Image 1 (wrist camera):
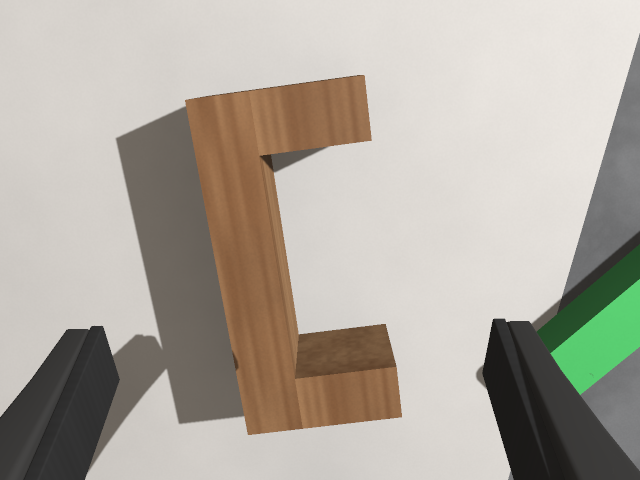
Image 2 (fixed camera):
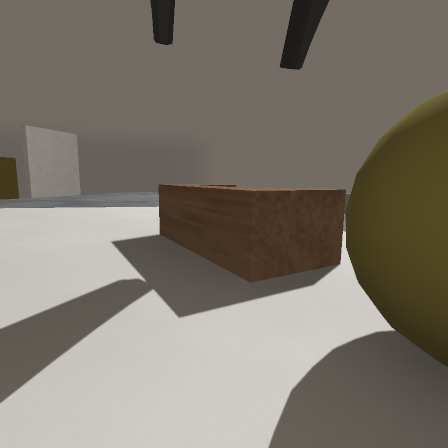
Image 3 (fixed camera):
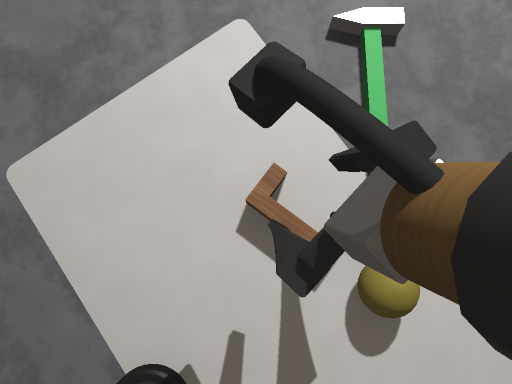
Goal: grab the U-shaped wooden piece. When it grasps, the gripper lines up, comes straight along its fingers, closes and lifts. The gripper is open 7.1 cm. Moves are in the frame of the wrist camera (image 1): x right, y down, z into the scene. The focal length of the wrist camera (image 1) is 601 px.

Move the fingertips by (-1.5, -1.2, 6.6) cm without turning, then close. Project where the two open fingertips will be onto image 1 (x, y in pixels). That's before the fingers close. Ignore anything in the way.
(136, 271) and (374, 266)

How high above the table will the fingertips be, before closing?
3.9 cm

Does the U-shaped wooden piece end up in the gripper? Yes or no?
No

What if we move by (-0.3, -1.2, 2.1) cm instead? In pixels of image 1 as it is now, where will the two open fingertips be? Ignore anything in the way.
(130, 279) and (445, 274)
